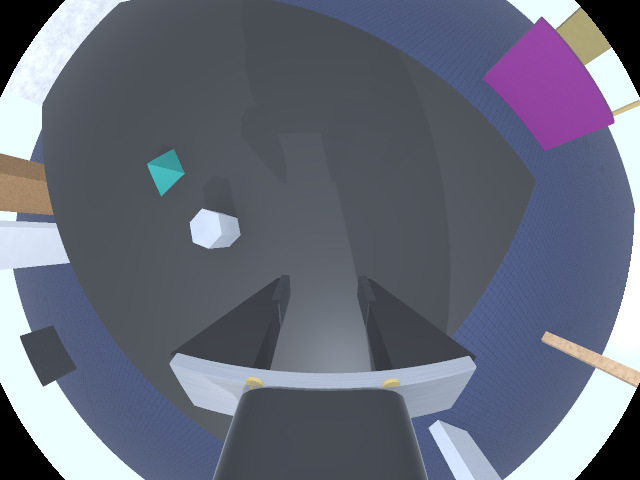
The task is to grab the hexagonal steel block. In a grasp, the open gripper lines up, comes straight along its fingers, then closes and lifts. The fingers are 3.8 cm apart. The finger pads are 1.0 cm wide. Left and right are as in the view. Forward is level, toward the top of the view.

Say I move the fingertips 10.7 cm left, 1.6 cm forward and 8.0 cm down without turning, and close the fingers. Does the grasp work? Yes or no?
No

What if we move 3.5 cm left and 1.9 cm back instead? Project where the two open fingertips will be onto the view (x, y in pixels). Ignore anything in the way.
(234, 312) and (295, 317)

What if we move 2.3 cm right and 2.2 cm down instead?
(330, 279) and (386, 278)
